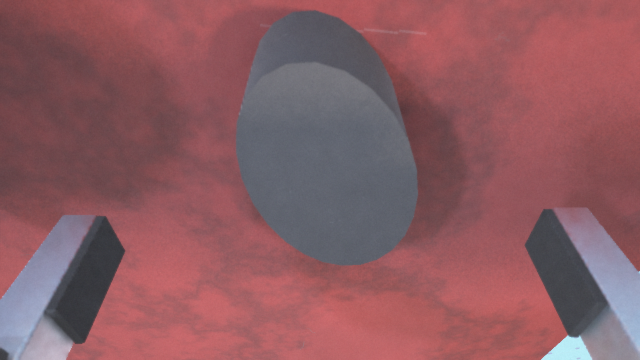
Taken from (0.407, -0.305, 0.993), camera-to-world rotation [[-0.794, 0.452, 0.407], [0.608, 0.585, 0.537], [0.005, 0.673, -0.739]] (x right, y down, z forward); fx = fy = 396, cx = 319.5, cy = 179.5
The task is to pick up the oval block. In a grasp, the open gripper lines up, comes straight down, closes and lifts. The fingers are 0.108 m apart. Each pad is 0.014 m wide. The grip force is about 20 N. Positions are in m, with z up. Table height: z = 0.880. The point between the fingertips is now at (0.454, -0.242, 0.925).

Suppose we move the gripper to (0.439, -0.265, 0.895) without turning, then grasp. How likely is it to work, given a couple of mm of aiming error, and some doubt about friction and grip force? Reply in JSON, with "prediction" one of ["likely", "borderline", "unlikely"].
{"prediction": "borderline"}

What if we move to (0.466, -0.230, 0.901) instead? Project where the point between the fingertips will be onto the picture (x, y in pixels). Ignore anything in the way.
(313, 205)

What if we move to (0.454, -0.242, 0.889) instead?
(322, 144)

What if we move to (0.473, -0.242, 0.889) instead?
(278, 172)

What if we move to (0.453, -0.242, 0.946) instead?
(329, 298)

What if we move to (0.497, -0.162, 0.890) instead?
(351, 296)

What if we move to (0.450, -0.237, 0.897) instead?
(342, 163)

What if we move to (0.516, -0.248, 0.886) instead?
(185, 208)
